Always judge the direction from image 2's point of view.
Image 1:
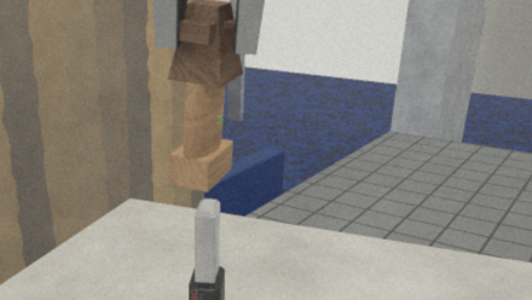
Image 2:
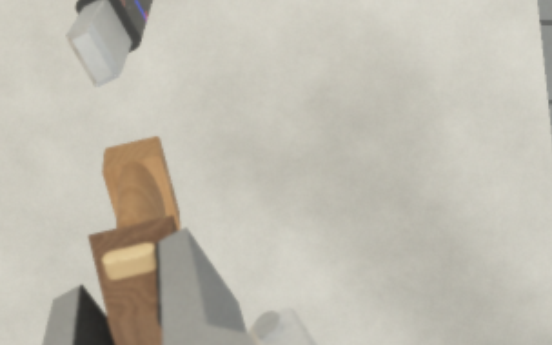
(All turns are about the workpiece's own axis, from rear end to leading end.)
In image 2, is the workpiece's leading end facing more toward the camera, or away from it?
Away

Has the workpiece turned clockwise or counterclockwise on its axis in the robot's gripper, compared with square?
Clockwise
